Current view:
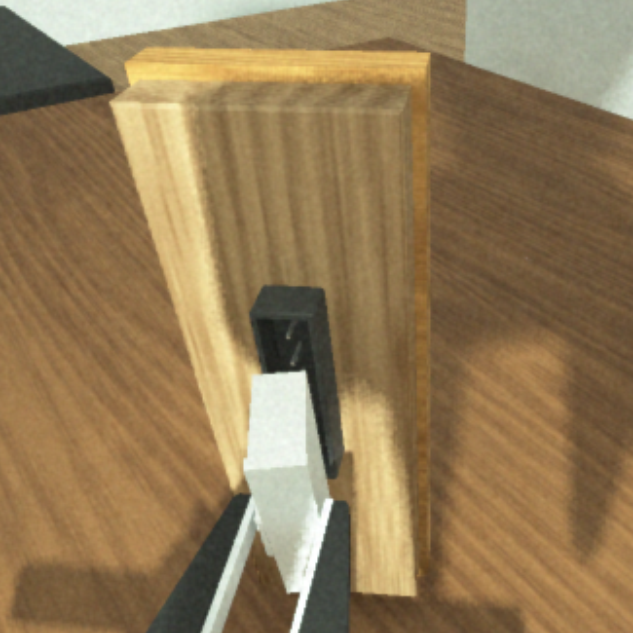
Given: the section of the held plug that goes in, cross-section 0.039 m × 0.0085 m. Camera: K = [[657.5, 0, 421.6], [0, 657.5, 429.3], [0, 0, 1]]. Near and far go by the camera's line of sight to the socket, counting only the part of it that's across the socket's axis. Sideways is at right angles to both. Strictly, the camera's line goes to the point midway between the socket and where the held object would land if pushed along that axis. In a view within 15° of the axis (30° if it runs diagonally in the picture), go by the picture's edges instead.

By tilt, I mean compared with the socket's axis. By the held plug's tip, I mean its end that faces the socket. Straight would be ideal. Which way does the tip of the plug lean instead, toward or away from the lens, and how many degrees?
Toward the lens, 3°
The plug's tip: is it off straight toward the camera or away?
Toward, by 3°.
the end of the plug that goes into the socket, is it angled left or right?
left
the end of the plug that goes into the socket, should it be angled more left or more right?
right
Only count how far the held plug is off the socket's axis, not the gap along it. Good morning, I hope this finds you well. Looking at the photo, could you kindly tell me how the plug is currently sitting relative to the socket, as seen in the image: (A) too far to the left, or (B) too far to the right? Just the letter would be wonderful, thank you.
B
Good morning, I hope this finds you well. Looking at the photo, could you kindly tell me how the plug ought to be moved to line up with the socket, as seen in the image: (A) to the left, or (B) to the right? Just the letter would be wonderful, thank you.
A
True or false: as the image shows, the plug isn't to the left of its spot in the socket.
True
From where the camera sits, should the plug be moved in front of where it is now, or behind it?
in front
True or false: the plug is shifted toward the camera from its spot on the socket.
False
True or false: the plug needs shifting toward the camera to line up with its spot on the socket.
True
